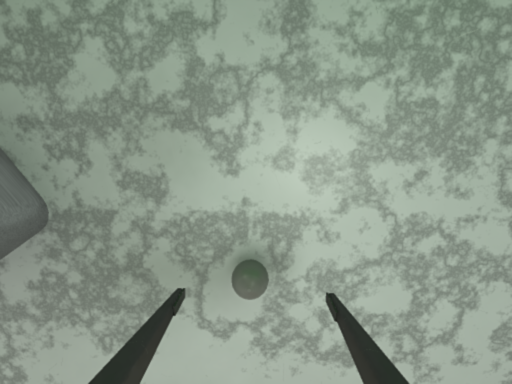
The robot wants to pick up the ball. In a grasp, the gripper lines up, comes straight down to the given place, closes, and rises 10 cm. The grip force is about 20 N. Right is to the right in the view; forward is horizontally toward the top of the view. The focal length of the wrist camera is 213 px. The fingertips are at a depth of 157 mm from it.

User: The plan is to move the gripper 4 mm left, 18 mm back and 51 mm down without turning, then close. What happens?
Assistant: It's held firmly, and lifts cleanly.
